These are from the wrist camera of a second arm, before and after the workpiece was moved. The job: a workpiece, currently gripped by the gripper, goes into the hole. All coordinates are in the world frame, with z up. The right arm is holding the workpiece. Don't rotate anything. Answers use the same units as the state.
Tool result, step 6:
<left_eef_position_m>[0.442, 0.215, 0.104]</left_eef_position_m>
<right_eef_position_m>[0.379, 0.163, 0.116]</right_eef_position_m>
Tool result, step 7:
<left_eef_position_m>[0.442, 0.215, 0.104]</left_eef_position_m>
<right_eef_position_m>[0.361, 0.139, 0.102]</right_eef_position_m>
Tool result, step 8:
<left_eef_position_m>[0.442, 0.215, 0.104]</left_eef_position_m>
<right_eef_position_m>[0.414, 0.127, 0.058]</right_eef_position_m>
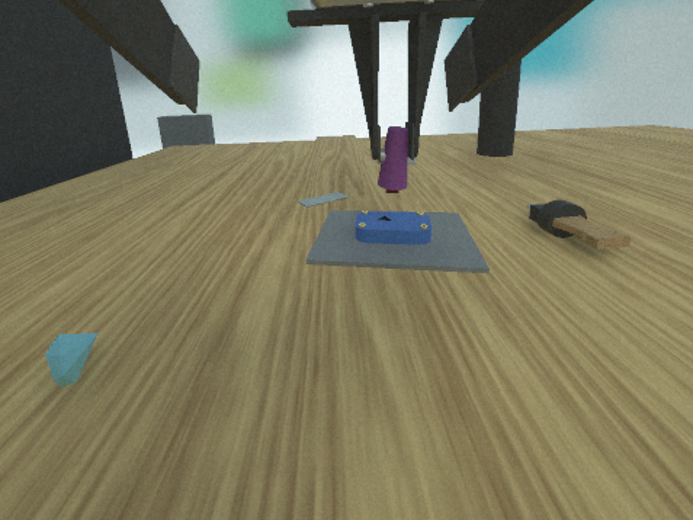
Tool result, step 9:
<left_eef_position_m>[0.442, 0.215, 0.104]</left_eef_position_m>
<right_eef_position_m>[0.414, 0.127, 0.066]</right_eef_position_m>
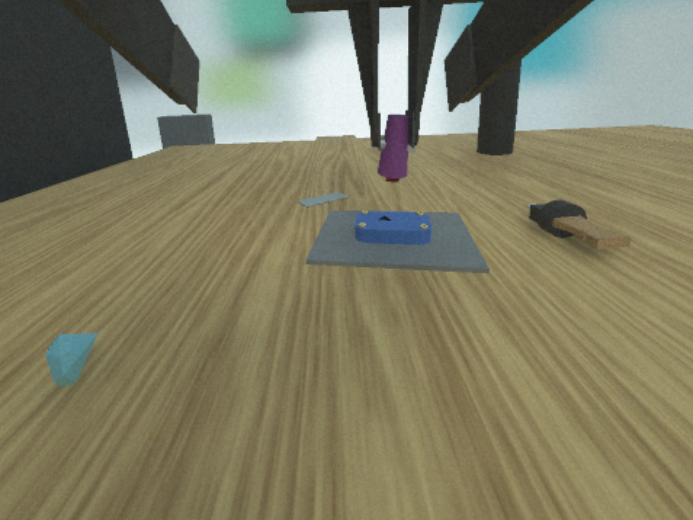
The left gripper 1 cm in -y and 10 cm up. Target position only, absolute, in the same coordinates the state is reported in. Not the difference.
[0.442, 0.205, 0.204]
